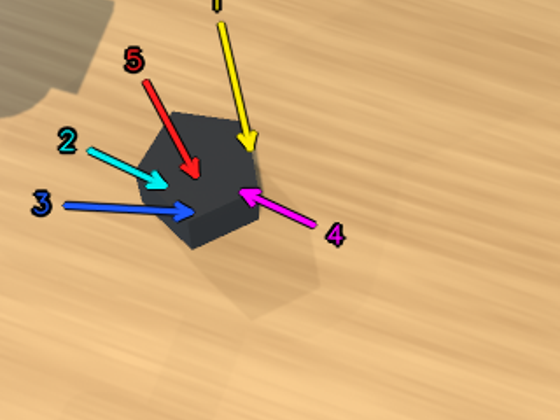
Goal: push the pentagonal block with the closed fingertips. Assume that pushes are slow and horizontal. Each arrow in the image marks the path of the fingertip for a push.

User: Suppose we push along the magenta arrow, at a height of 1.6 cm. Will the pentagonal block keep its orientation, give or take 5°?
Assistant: Yes.
